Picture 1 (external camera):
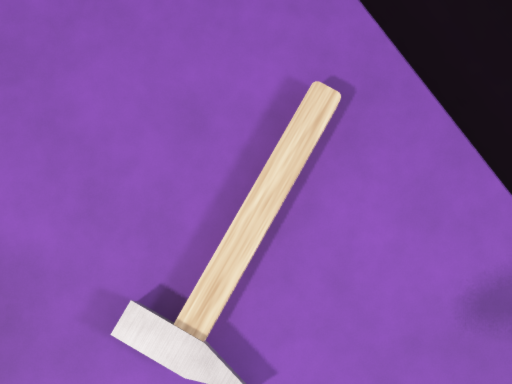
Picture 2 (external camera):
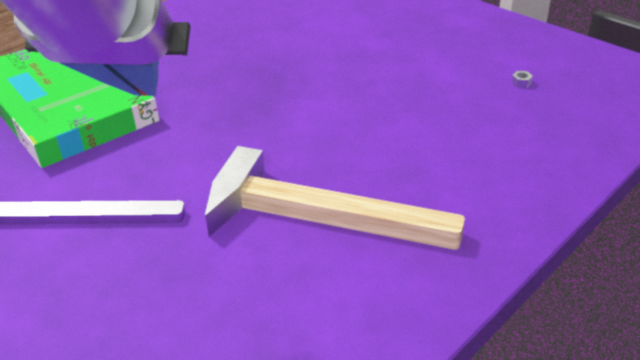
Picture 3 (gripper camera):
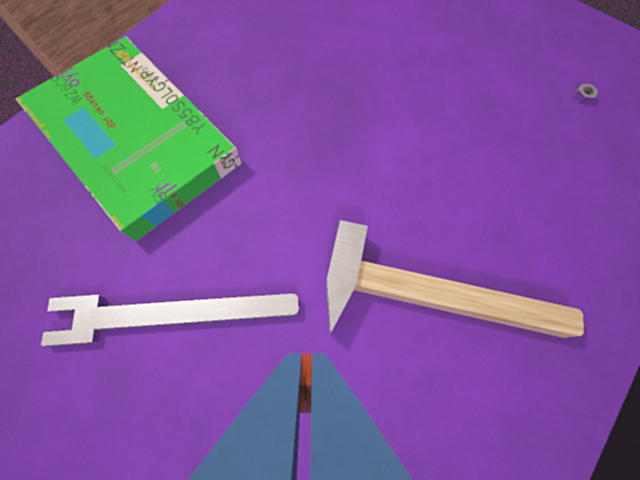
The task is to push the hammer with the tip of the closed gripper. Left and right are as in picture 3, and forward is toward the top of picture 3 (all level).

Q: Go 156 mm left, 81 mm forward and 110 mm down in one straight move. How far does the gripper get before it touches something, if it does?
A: All the way
